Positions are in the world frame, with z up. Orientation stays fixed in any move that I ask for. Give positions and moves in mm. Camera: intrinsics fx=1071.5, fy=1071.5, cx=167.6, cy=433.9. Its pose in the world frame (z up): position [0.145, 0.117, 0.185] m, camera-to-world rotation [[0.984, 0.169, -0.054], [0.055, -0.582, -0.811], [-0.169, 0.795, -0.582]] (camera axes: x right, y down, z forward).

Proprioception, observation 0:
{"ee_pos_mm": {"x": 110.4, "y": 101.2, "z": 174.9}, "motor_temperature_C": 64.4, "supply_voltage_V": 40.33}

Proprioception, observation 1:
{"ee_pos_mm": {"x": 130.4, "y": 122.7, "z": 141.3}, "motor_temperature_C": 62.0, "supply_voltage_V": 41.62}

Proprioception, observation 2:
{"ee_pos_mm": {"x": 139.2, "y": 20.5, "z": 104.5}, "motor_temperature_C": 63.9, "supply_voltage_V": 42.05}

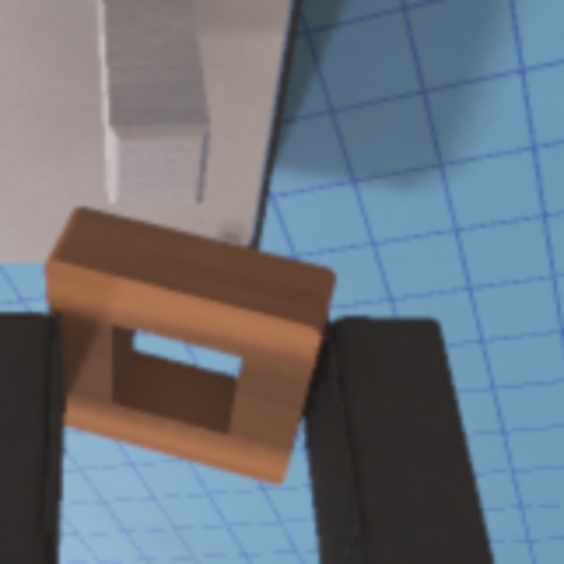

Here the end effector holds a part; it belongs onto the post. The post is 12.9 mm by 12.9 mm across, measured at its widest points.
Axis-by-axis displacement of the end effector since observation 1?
{"x": 8.8, "y": -102.2, "z": -36.8}
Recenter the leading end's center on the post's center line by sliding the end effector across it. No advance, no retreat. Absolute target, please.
{"x": 136.5, "y": 21.9, "z": 105.2}
